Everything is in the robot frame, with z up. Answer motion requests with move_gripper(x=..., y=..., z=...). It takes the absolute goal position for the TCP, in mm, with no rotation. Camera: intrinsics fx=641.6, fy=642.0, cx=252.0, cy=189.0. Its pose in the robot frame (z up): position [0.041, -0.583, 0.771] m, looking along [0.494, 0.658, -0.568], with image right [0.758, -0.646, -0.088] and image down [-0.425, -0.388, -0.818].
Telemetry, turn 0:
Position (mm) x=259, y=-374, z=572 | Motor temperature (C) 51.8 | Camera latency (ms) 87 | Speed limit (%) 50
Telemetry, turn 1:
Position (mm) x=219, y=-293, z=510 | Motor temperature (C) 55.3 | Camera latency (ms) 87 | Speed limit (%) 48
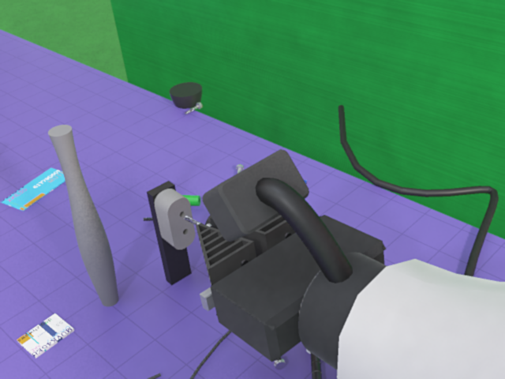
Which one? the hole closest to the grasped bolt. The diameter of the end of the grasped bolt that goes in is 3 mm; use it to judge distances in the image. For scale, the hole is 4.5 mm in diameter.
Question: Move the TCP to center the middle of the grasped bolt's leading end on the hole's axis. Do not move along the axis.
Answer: move_gripper(x=219, y=-293, z=511)
